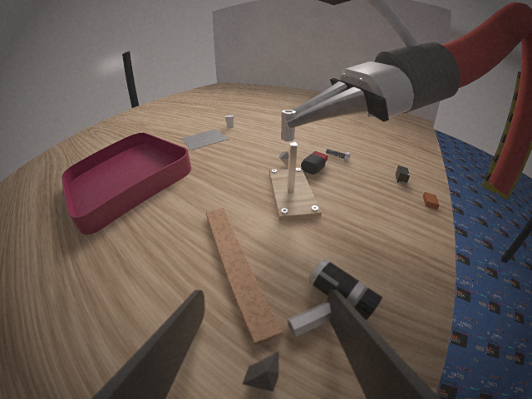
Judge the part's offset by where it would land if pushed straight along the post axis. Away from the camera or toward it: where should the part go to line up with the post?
Toward it

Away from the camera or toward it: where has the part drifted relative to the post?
Away from it

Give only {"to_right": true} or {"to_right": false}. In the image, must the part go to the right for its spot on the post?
{"to_right": true}

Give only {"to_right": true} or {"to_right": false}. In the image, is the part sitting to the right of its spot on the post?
{"to_right": false}
